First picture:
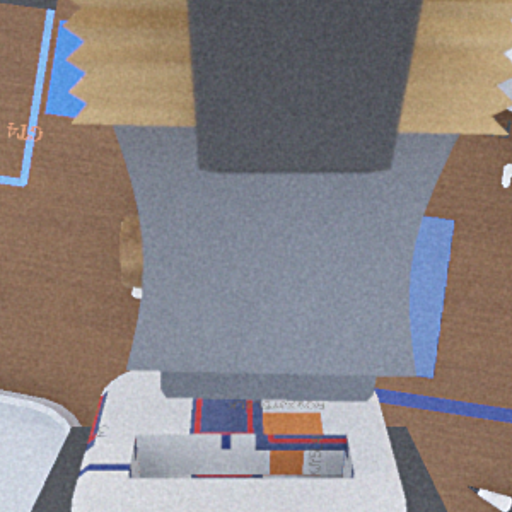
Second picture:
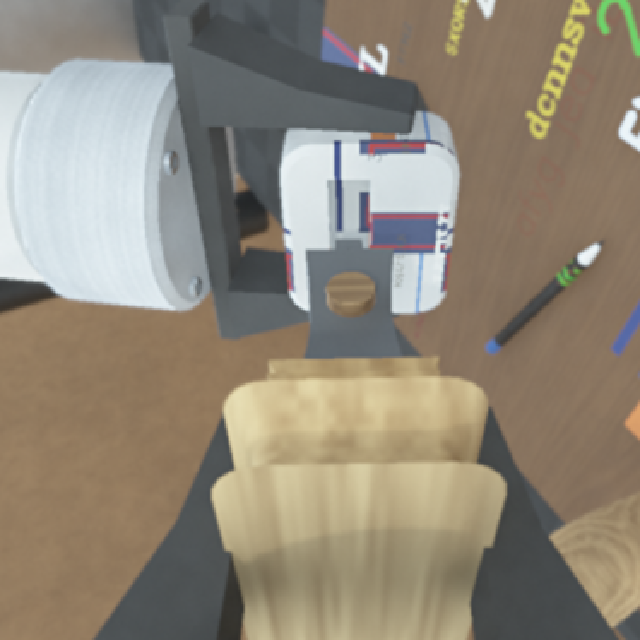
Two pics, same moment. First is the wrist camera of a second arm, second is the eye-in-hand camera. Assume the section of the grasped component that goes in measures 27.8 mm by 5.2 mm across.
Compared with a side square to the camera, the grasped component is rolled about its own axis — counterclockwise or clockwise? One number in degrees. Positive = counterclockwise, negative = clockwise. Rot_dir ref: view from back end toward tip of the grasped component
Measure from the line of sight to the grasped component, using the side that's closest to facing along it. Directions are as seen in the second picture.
-1

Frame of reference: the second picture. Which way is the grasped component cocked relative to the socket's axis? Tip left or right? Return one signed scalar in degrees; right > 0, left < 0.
-2

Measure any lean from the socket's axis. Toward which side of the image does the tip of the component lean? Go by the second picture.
Left

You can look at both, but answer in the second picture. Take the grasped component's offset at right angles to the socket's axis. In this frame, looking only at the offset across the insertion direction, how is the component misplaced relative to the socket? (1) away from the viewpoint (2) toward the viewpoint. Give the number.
1

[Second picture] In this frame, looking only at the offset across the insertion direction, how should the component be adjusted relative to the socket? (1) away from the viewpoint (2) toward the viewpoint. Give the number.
2

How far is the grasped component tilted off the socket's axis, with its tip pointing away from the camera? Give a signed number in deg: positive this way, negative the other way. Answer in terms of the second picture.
-1

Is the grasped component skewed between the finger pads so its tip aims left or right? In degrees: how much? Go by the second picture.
left, 2°
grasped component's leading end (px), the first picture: (266, 389)
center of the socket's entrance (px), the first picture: (241, 455)
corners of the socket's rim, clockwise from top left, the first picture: (135, 434), (346, 434), (355, 478), (127, 478)
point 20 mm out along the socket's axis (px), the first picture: (241, 340)
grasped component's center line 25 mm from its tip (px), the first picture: (276, 214)
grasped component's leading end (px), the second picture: (349, 288)
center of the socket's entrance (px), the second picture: (349, 242)
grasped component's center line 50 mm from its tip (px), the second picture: (355, 498)
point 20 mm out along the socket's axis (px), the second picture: (348, 301)
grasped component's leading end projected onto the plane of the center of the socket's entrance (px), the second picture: (349, 254)
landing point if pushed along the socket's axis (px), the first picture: (264, 455)
